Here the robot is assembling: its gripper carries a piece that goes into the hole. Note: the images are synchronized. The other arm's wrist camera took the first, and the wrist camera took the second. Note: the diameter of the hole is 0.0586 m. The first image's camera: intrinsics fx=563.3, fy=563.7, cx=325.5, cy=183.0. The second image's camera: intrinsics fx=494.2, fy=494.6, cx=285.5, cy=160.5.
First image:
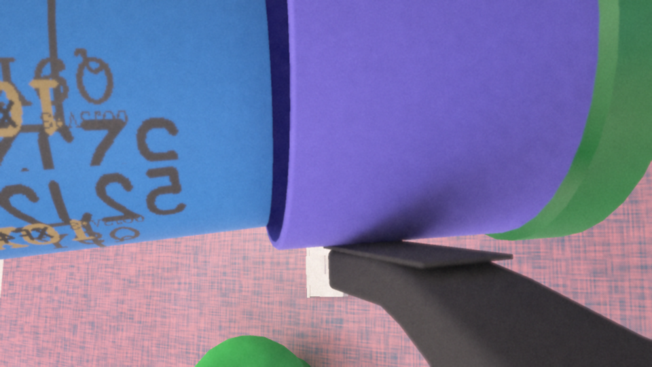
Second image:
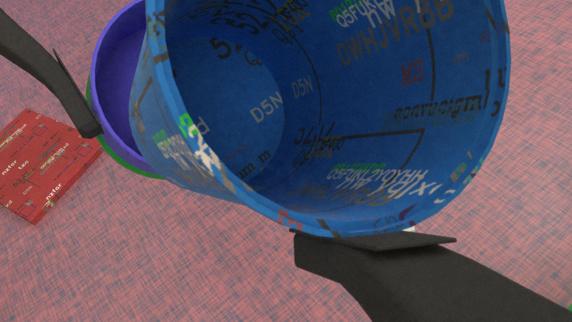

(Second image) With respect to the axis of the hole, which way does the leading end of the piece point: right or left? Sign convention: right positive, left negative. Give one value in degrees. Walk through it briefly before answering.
Leading end at (211, 113)
50 mm back along its center line: (262, 85)
If it were straight, that would be at (260, 85)
The difference has a component of 2.4 px right
At about 3.97 px/mm, that's 2.4 / 3.97 = 0.6 mm
Its tail end leans asin(0.6 / 50) = 1° that way, so its leading end points left
Answer: -1
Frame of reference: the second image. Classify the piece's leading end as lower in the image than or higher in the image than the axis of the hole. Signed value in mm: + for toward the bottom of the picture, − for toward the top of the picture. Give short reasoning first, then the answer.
Leading end at (211, 113), hole at (190, 81)
Gap along the axis ≈ 0.5 mm
Pushed straight in, it lands at (211, 113)
Its miss has a component of 31.3 px toward the bottom of the picture
Scale that way ≈ 3.0 px/mm
Offset = 31.3 / 3.0 = 10.4 mm
Answer: 10.4
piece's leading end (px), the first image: (254, 82)
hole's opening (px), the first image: (263, 61)
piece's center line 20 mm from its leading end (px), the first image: (141, 86)
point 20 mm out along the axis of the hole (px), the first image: (134, 63)
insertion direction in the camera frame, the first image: [0.98, -0.05, 0.20]
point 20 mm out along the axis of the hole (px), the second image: (203, 67)
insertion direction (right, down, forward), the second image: [-0.37, 0.04, 0.93]
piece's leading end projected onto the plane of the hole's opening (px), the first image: (257, 82)
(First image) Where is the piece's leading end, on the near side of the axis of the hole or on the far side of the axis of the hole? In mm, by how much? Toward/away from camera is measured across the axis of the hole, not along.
12.2 mm to the far side
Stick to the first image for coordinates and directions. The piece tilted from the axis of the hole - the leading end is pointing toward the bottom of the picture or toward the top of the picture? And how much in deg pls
1 deg up
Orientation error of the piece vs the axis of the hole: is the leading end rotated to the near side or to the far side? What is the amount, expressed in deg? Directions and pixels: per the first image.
0 deg
